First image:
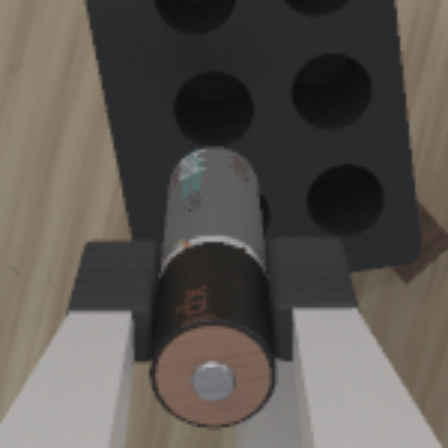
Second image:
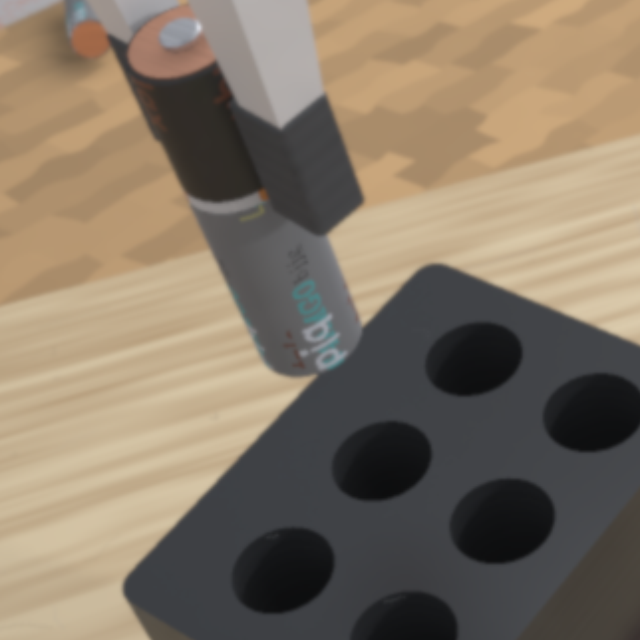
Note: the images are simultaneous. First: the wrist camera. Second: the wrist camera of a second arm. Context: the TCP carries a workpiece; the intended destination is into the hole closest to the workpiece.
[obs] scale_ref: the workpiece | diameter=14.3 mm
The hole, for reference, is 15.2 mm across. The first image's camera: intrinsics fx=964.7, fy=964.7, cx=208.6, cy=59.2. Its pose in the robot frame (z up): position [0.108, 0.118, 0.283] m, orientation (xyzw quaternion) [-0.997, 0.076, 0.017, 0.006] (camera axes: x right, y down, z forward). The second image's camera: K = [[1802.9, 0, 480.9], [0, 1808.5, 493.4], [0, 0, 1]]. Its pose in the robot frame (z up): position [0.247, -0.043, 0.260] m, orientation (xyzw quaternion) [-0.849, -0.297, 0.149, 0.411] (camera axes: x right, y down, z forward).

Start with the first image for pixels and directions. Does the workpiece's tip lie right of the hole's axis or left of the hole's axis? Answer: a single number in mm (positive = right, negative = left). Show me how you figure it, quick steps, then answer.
Tip at x=213, y=187, hole at x=213, y=109
Gap along the axis ≈ 28.8 mm
Pushed straight in, it lands at x=211, y=126
Its miss has a component of 3.2 px left
Scale that way ≈ 5.27 px/mm
Offset = 3.2 / 5.27 = 0.6 mm
So: -0.6
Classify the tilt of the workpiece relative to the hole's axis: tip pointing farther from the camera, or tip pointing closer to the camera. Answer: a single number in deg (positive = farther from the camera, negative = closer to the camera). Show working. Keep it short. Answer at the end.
Tip at x=213, y=187
50 mm back along its center line: x=213, y=376
If it were straight, that would be at x=220, y=367
The difference has a component of 8.8 px farther from the camera
At about 7.81 px/mm, that's 8.8 / 7.81 = 1.1 mm
Its back end leans asin(1.1 / 50) = 1° that way, so its tip points closer to the camera
So: -1
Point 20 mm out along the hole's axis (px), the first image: x=215, y=148
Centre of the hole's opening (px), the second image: x=381, y=460
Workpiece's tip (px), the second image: x=311, y=339
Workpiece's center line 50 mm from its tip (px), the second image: x=182, y=39
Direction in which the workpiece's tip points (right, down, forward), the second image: [0.22, 0.61, 0.77]
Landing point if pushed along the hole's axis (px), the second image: x=362, y=473
